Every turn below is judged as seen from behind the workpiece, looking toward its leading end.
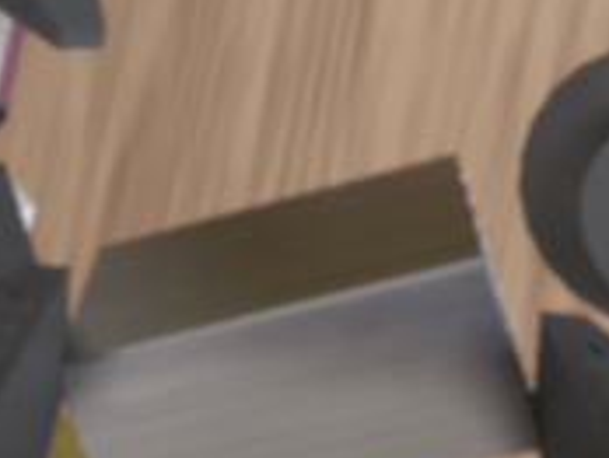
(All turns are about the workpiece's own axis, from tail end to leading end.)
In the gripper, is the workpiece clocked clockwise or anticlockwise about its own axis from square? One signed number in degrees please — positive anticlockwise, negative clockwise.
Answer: +20
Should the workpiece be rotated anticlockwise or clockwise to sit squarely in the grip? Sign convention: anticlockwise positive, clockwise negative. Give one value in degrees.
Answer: -20
